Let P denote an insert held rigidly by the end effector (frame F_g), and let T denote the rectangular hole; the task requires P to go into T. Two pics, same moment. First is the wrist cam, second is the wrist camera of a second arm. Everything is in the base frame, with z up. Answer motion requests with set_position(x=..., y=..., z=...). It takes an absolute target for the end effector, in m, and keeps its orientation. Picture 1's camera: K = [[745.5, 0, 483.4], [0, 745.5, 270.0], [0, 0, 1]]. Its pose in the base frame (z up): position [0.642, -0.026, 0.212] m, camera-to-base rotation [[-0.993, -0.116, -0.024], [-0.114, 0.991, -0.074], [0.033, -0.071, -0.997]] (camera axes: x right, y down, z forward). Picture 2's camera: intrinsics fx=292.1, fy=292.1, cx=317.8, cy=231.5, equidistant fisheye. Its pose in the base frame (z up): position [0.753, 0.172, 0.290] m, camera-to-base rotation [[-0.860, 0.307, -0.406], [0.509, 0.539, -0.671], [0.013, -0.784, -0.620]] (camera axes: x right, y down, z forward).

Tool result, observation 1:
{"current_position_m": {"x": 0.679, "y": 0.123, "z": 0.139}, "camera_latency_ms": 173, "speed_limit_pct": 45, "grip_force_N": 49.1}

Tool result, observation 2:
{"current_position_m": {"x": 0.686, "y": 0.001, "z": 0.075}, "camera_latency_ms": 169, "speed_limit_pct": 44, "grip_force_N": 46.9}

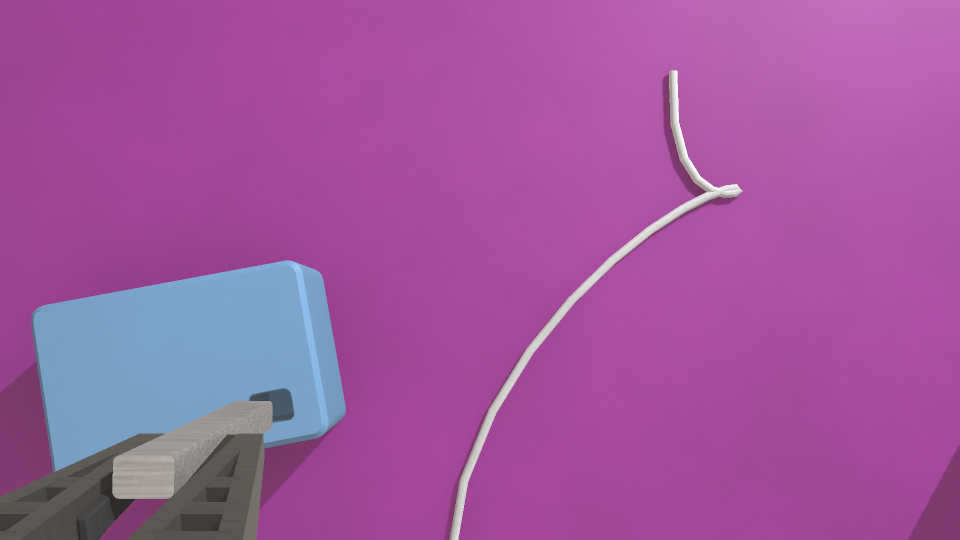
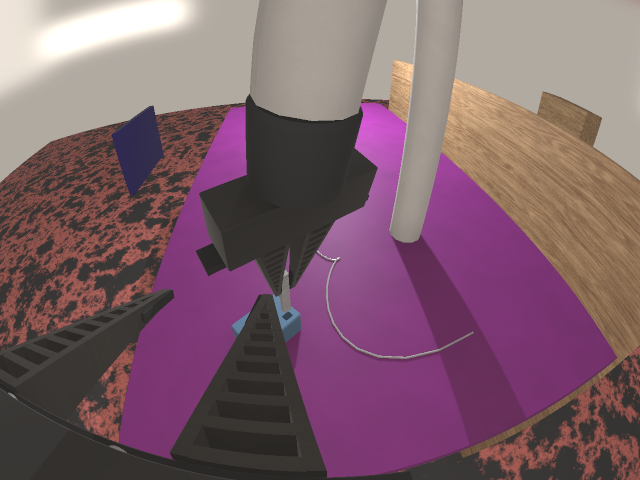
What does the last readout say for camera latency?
169 ms
